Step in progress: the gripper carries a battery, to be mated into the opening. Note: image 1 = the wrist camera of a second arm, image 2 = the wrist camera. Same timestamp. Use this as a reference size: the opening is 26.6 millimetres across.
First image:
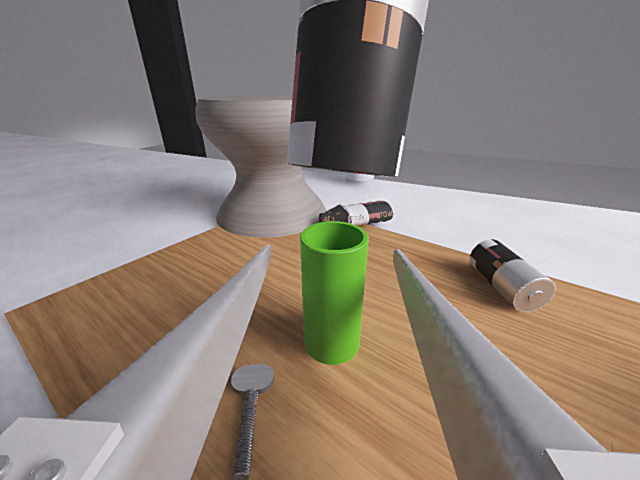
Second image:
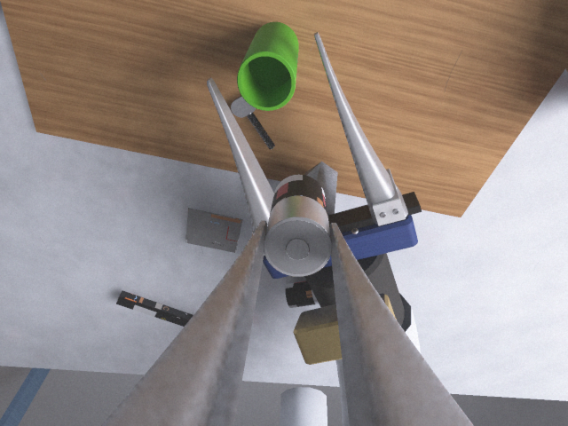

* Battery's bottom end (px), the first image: (341, 171)
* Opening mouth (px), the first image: (334, 235)
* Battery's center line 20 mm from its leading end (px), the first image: (353, 78)
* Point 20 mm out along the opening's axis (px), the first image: (335, 192)
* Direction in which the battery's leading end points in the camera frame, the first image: [-0.11, 0.96, 0.25]
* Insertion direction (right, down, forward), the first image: [0.00, 0.88, 0.47]
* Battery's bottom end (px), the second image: (299, 198)
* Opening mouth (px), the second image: (266, 83)
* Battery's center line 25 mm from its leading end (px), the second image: (298, 220)
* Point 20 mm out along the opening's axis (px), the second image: (262, 97)
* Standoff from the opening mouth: 42 mm
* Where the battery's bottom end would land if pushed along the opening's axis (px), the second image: (300, 156)
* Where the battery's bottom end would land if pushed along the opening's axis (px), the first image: (337, 306)
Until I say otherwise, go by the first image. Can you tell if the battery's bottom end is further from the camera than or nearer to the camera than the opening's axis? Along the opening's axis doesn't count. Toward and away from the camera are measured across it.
Nearer
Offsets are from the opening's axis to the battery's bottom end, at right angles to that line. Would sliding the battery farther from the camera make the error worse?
No
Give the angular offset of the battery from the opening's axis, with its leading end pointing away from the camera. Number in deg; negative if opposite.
-14
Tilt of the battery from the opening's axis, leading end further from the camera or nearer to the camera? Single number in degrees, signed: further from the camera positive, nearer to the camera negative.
-14
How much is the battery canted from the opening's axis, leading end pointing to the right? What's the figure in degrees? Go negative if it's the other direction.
-6
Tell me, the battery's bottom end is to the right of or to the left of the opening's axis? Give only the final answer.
Right
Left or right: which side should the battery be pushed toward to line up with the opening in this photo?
left
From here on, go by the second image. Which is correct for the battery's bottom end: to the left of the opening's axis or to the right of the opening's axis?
Right
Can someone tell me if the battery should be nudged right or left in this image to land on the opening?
It should be nudged left.
